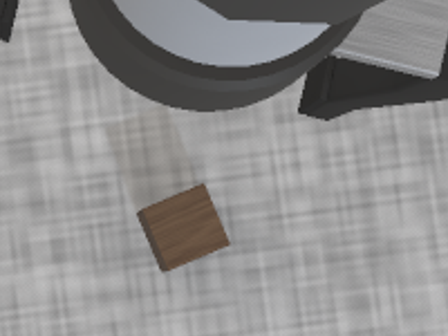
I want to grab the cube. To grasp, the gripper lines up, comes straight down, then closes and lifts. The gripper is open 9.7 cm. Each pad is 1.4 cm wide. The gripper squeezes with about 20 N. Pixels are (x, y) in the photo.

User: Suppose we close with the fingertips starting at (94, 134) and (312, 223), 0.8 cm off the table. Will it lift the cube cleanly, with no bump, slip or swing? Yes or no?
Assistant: No
